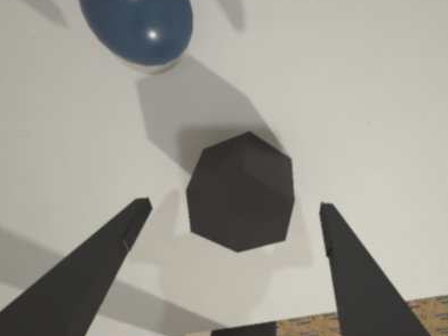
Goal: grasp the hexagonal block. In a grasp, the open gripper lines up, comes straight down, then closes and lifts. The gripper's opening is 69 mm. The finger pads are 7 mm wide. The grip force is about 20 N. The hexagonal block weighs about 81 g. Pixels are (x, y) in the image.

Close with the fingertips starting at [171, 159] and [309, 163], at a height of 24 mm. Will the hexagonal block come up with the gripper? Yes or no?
No
